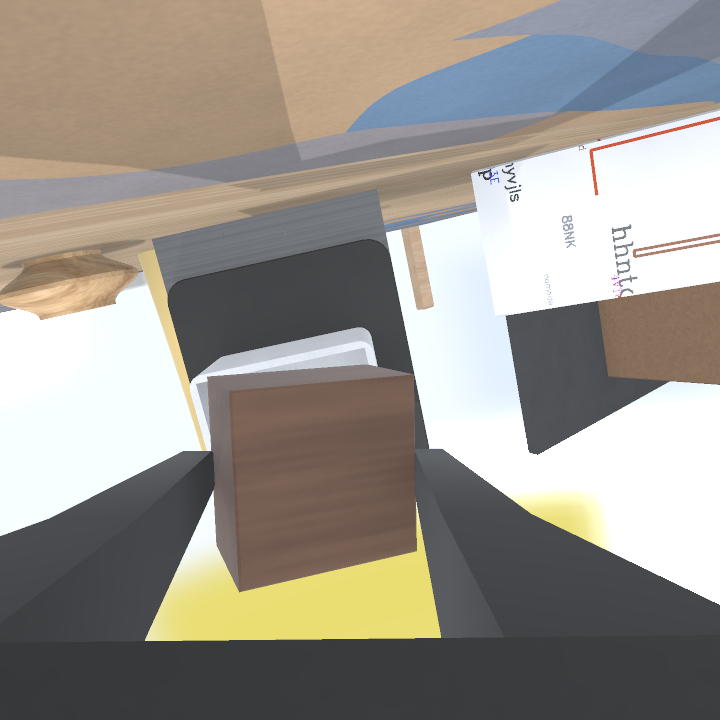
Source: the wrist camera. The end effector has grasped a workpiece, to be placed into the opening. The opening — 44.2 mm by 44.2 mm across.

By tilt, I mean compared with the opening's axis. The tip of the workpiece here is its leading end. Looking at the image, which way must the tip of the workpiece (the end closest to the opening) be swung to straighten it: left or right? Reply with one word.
right
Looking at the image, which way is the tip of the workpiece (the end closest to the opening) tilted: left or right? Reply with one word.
left
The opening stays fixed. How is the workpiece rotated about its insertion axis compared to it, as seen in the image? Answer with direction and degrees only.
clockwise 12 degrees
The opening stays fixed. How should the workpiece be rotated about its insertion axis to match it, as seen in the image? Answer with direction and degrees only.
counterclockwise 12 degrees
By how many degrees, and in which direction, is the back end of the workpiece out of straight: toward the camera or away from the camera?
13°, toward the camera
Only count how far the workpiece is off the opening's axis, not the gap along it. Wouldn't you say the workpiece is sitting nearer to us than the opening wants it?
Yes
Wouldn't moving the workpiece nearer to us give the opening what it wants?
No
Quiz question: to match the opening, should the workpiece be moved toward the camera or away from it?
Away from it
